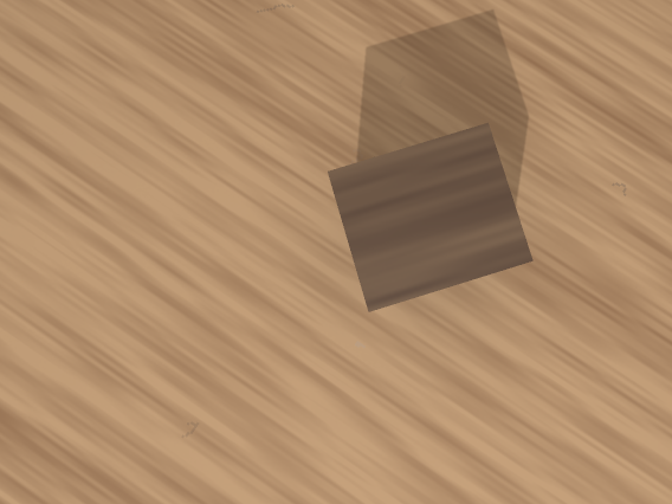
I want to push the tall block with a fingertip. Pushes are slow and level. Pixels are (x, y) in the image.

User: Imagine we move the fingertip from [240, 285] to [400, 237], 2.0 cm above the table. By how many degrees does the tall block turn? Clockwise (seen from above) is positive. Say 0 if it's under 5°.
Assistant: 0
